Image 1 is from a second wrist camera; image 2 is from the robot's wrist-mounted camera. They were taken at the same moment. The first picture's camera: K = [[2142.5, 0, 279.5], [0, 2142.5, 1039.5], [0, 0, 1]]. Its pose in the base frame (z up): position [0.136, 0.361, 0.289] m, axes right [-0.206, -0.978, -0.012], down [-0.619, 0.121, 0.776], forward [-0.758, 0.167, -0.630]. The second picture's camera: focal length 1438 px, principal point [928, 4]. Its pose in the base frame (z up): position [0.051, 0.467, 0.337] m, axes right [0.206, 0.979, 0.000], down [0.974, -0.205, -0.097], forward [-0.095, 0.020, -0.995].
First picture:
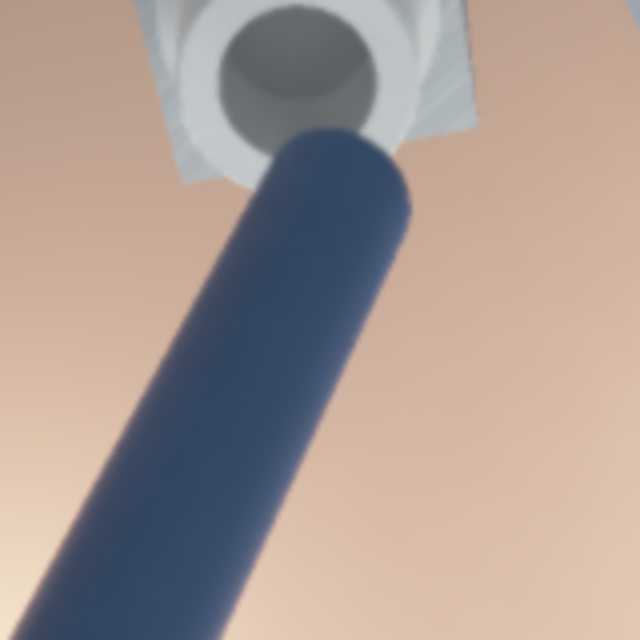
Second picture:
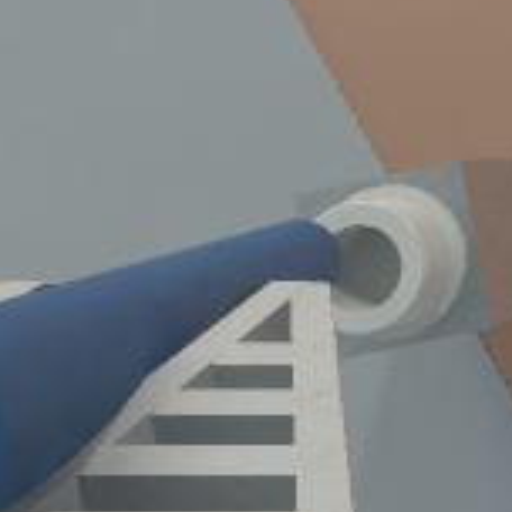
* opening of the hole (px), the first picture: [297, 85]
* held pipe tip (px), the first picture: [337, 200]
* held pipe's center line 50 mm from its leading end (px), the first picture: [135, 603]
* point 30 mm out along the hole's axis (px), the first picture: [294, 290]
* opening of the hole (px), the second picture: [358, 268]
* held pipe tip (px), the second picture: [297, 261]
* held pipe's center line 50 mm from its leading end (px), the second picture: [222, 295]
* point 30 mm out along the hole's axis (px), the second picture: [266, 288]
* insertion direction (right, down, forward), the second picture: [0.00, 0.10, 1.00]
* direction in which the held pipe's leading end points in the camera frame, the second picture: [-0.26, 0.10, 0.96]
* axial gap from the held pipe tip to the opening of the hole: 1.39 cm
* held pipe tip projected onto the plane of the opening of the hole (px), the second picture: [337, 253]
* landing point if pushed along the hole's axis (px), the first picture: [336, 111]

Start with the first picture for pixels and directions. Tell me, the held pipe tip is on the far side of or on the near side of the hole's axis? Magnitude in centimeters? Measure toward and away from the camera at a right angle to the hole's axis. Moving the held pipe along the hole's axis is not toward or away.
far side, 0.22 cm

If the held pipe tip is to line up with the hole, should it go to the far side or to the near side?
near side

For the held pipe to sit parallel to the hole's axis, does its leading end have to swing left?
yes

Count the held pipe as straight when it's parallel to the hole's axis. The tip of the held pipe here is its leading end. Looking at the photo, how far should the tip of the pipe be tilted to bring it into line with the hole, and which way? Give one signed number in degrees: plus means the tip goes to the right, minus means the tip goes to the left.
-15.2°

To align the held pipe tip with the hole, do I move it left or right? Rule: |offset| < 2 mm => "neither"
left

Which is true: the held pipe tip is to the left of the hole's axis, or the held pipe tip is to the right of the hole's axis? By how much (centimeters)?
right, 0.32 cm

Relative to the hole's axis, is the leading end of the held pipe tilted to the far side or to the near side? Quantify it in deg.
near side, 0.1°

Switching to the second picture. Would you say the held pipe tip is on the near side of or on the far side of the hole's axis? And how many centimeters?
far side, 0.27 cm

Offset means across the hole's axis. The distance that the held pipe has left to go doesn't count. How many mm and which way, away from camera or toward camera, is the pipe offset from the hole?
2.7 mm away from the camera.
